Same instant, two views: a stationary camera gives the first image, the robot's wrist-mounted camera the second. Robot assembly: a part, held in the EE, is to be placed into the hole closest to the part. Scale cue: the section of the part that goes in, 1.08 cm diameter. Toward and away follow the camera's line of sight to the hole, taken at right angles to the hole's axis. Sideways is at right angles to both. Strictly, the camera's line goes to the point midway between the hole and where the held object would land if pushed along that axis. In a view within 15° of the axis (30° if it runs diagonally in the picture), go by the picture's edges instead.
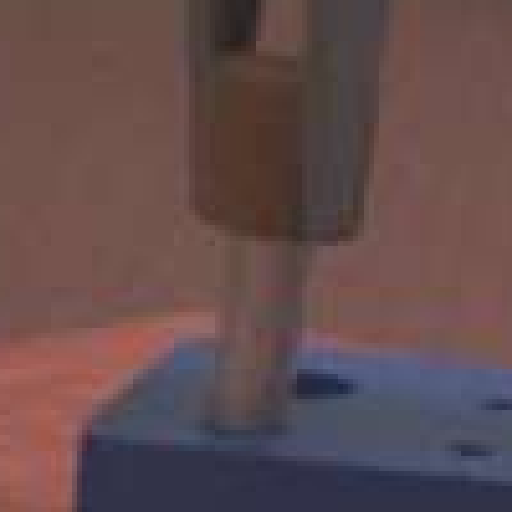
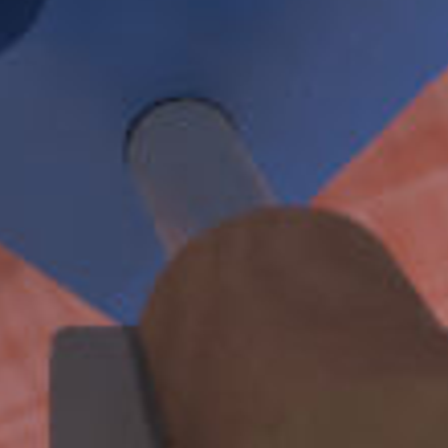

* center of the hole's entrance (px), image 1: (246, 426)
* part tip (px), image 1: (246, 422)
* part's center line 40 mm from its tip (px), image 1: (290, 120)
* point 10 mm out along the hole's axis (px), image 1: (253, 350)
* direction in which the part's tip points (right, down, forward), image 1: [-0.15, 0.99, 0.07]
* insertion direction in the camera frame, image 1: [-0.09, 1.00, 0.04]
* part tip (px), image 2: (181, 149)
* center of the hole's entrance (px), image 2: (180, 146)
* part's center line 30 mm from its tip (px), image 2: (286, 351)
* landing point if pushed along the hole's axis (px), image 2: (180, 146)
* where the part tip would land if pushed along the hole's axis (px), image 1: (246, 426)
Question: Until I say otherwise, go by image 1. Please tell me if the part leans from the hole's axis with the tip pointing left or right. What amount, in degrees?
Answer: left, 3°
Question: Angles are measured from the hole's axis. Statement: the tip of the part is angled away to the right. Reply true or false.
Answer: false
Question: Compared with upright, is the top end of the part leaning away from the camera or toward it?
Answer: toward
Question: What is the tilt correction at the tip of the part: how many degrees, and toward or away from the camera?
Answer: 3° toward the camera
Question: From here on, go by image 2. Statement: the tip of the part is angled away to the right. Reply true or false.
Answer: false
